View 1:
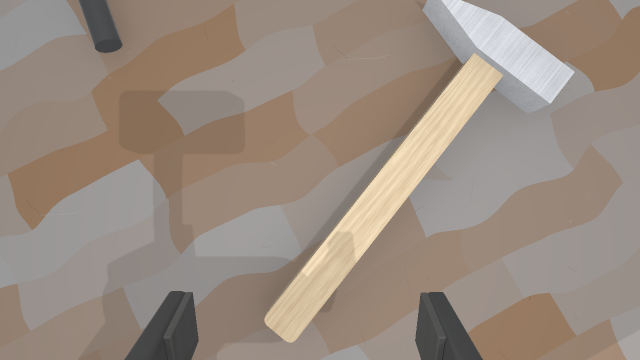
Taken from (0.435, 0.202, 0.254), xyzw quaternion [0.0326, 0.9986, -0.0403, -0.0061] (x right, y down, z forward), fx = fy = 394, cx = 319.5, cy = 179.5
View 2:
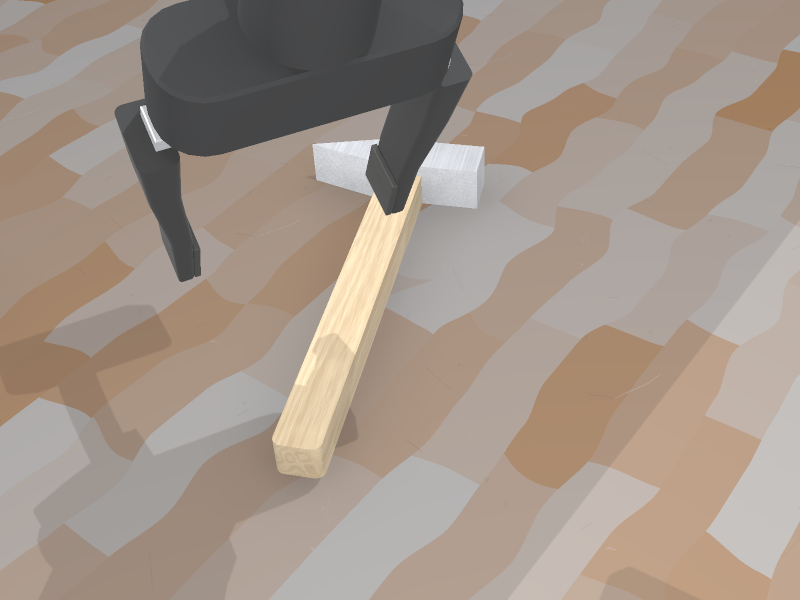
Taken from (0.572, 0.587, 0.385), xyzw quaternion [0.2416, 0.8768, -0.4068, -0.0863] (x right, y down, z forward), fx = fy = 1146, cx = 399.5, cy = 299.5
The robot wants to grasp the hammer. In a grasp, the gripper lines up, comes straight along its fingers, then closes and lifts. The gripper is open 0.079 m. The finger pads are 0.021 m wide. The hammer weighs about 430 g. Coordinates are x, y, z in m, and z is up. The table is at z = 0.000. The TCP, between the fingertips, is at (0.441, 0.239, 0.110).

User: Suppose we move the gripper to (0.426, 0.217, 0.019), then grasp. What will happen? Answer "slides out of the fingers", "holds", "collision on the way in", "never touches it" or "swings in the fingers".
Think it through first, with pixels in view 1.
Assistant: Open fingertips: (266, 236) and (399, 237)
Their height above the table: 0.019 m
Way in: clear.
The fingers overlap it by 0.005 m from their tips.
They meet a corner or a slope.
That's too steep for friction to hold.
Answer: slides out of the fingers

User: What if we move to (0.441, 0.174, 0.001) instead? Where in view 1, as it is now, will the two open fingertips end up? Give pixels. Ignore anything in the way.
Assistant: (243, 168) and (365, 169)

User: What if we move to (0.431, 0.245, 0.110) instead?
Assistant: (223, 331) and (445, 332)
